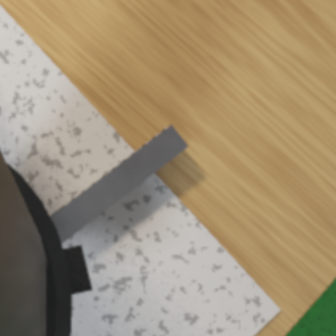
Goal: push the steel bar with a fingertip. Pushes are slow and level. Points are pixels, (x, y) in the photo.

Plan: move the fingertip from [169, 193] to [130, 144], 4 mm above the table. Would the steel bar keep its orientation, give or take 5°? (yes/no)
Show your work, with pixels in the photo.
In the photo, it goes mostly up.
The center of mass is at [98, 196].
The push's line passes right of the center of mass.
Pushing up, right of the center of mass, turns it counterclockwise.
Answer: no
